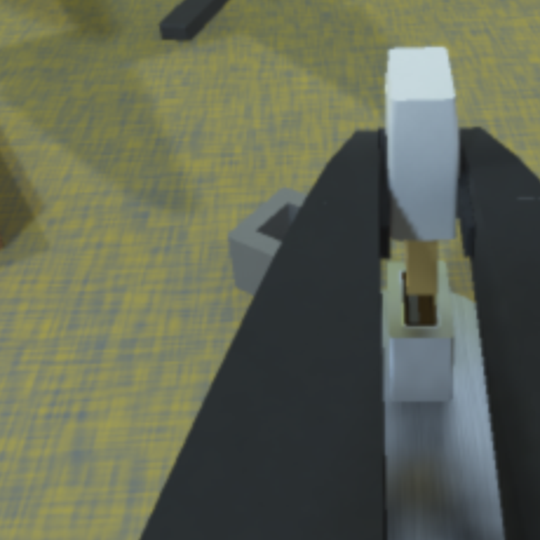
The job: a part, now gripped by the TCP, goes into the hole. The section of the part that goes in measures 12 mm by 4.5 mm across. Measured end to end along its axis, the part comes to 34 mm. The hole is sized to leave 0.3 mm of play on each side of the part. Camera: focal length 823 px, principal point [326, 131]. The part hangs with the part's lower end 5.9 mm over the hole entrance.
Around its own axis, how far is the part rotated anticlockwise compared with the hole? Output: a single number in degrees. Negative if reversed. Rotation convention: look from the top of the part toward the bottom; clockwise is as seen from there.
0
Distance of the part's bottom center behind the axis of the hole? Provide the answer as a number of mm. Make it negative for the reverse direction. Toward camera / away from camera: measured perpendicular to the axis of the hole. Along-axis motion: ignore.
0.1
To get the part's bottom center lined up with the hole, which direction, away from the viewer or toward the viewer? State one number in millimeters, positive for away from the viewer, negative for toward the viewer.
-0.1
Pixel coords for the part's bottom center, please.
[420, 268]
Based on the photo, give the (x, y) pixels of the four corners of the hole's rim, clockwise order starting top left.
[401, 271], [432, 270], [438, 326], [404, 326]
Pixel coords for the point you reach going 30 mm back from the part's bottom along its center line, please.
[420, 99]
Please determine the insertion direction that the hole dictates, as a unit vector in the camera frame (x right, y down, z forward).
[0.06, 0.85, 0.53]
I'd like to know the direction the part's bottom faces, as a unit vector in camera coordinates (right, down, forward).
[0.06, 0.85, 0.53]
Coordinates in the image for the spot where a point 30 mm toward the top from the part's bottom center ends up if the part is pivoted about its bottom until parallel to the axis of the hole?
[420, 99]
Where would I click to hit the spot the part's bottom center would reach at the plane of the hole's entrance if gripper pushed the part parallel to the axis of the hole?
[420, 297]
